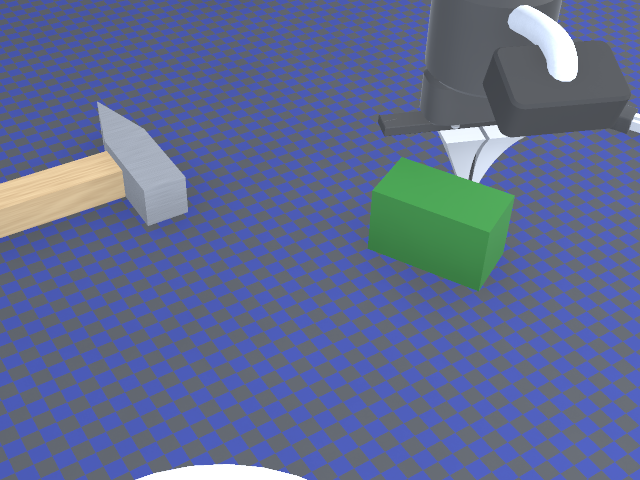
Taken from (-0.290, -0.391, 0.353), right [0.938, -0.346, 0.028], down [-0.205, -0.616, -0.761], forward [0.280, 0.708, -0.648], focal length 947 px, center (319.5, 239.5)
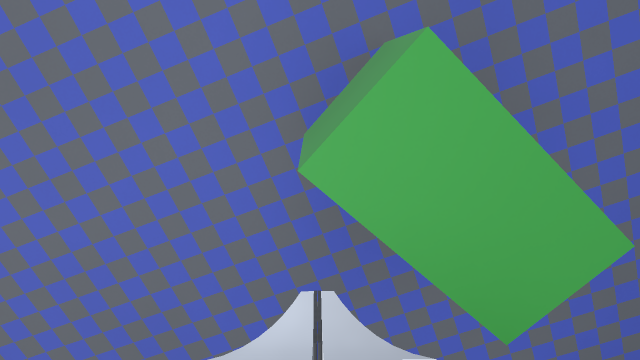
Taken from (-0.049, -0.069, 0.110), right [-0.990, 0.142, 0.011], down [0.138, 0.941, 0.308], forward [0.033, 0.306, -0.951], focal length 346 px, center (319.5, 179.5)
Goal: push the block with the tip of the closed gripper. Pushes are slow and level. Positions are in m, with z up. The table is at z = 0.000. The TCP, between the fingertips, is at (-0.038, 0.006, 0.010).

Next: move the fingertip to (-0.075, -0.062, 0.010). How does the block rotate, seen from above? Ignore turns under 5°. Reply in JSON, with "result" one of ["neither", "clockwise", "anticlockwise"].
{"result": "clockwise"}
